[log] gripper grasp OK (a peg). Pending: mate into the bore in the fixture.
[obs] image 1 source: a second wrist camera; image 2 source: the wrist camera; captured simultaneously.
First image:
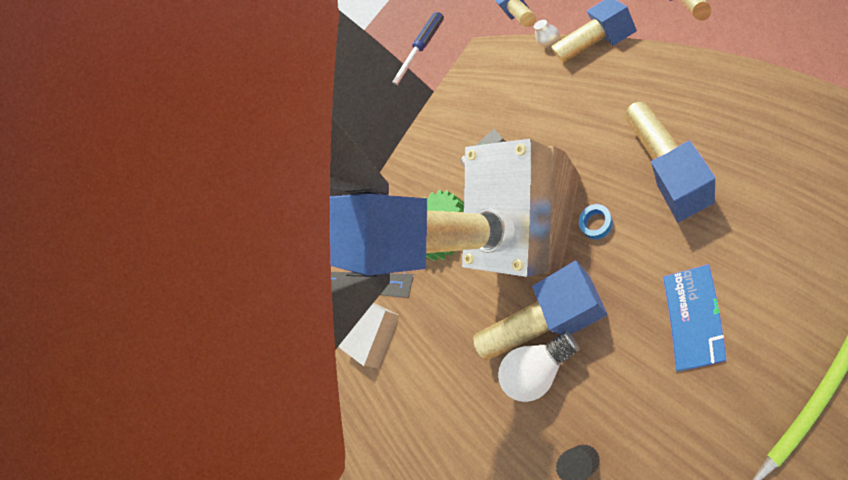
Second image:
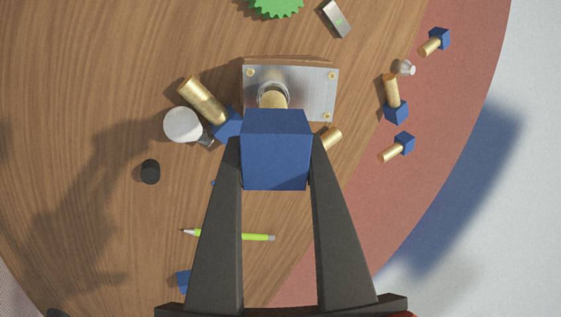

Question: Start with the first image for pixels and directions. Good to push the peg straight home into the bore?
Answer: Yes. It's lined up and straight, so push it straight in.
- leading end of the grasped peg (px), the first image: (475, 231)
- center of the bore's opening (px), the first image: (486, 230)
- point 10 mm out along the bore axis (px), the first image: (474, 230)
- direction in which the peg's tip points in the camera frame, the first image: [0.73, -0.02, 0.69]
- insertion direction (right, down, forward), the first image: [0.73, -0.02, 0.69]
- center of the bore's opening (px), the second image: (273, 98)
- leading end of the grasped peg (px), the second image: (272, 103)
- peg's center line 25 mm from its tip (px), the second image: (273, 116)
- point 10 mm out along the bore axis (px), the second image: (273, 103)
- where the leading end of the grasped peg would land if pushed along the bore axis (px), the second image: (272, 98)
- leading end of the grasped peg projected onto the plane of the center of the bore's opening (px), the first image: (486, 231)

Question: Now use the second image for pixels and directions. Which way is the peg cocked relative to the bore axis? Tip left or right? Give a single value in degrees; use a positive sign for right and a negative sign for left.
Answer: 0

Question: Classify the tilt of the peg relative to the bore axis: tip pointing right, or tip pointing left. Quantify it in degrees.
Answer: 0°
